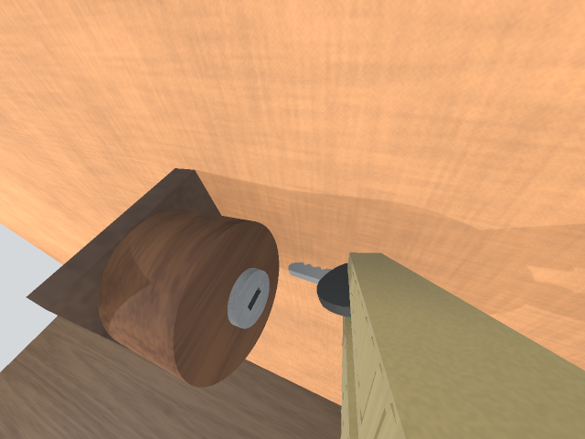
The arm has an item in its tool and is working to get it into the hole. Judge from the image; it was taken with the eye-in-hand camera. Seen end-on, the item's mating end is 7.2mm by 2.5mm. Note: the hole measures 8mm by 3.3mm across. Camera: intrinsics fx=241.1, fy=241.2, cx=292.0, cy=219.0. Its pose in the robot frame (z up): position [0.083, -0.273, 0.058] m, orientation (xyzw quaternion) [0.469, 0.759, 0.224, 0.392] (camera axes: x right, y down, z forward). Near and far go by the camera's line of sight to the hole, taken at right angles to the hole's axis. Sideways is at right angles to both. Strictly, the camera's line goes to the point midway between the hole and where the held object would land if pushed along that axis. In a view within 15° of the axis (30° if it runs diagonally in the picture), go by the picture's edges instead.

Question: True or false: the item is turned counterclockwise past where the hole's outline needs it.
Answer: False
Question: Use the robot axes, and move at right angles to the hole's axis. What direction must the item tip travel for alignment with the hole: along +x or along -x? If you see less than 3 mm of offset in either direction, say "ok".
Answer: -x
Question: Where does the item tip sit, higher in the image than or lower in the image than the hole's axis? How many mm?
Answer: 15 mm higher
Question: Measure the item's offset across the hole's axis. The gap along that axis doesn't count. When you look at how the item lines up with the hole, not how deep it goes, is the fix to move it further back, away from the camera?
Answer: No
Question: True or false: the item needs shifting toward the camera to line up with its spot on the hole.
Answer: True
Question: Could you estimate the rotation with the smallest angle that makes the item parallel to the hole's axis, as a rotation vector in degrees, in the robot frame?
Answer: [-13, -7, -24]
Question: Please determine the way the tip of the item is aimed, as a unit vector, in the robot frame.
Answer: [0.78, -0.57, -0.25]
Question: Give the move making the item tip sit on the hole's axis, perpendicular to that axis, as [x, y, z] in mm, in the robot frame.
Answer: [-9.3, -5.1, 21.7]
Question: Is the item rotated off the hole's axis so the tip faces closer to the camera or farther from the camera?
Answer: farther
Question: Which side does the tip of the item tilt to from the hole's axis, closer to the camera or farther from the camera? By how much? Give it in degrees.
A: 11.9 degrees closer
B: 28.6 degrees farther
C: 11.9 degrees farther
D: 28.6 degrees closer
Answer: B
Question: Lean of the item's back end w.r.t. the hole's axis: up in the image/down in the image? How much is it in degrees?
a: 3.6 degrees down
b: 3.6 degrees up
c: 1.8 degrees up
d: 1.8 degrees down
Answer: a
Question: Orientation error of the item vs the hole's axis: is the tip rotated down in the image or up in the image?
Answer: up
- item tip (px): [291, 266]
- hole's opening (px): [254, 298]
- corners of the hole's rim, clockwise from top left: [258, 286], [261, 291], [250, 311], [247, 307]
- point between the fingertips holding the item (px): [360, 279]
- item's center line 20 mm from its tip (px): [324, 276]
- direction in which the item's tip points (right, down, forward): [-0.60, -0.02, 0.80]
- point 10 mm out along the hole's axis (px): [279, 306]
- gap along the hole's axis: 3 mm
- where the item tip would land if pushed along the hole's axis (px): [285, 265]
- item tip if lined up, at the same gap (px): [261, 300]
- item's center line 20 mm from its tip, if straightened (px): [336, 277]
